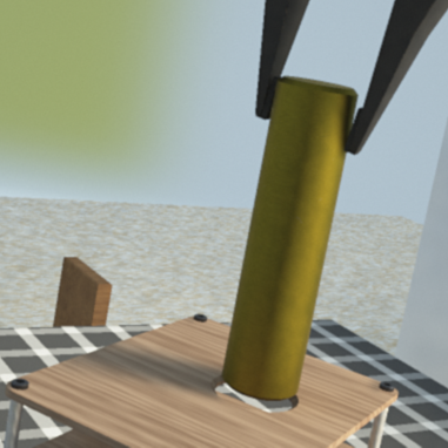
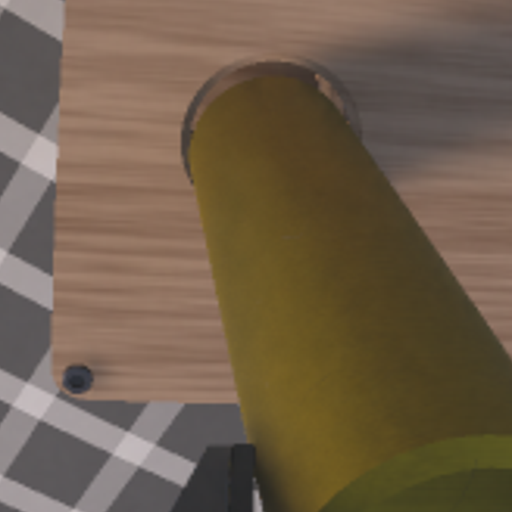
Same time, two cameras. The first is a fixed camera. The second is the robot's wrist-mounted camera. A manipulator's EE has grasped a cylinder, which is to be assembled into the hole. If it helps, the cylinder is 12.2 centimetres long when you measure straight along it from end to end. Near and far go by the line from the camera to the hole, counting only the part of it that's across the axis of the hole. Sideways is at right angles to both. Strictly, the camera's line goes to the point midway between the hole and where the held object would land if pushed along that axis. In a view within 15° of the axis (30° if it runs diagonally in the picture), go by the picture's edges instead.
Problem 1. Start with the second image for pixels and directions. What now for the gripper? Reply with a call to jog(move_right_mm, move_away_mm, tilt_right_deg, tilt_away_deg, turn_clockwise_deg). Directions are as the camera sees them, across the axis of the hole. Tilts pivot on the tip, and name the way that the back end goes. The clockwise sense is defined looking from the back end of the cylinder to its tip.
jog(1.2, -0.7, 0, 0, 0)
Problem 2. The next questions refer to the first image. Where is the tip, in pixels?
(258, 386)
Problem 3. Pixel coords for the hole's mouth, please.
(254, 392)
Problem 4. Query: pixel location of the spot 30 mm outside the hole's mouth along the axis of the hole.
(268, 320)
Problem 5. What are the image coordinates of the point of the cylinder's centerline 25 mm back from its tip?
(270, 327)
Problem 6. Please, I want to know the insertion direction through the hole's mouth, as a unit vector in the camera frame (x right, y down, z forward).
[-0.17, 0.97, 0.17]
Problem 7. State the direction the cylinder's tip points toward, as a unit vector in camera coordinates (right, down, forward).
[-0.17, 0.97, 0.17]
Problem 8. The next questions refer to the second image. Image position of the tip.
(269, 150)
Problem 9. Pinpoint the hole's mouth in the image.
(272, 141)
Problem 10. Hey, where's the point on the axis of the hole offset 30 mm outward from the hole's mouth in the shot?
(297, 197)
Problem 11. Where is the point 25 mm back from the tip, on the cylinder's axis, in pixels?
(289, 197)
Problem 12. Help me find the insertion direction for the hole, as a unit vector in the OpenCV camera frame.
[-0.14, -0.32, 0.94]
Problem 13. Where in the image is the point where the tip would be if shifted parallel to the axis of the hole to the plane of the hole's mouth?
(267, 146)
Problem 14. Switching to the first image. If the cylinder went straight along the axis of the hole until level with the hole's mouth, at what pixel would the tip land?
(257, 392)
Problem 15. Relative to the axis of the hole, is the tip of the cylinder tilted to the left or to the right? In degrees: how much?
0°
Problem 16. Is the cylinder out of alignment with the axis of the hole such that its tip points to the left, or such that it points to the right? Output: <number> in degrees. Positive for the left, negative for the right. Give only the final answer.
0
